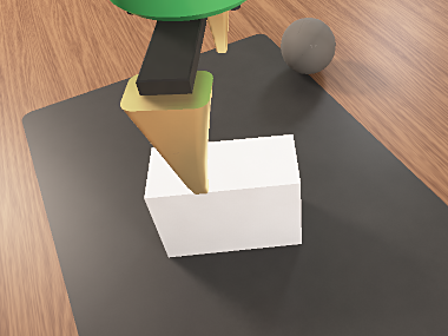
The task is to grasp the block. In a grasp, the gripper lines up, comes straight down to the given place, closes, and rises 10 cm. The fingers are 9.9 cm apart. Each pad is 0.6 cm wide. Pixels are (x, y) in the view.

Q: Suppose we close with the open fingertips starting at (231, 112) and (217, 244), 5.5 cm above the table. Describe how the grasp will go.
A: It's held firmly, and lifts cleanly.
